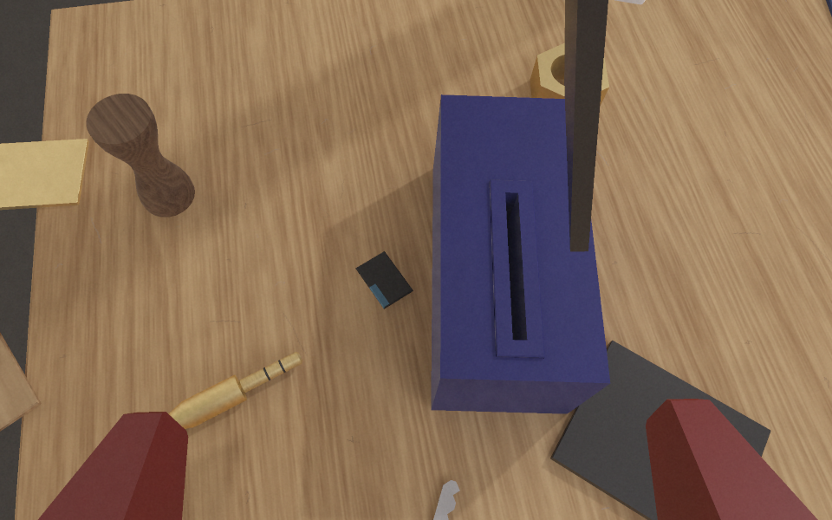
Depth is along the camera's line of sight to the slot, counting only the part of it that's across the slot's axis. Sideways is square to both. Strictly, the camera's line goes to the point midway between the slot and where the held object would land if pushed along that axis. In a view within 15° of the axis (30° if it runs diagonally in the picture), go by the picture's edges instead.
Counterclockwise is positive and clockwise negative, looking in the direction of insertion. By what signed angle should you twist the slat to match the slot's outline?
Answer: +4°
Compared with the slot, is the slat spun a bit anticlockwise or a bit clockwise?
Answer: clockwise
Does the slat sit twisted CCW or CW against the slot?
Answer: It sits twisted 4° CW.
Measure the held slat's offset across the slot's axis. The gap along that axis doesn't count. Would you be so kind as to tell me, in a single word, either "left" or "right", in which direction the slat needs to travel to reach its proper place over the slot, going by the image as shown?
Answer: left
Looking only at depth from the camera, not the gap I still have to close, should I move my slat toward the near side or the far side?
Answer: Toward the near side.
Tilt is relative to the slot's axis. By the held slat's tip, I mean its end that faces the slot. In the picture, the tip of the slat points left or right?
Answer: right
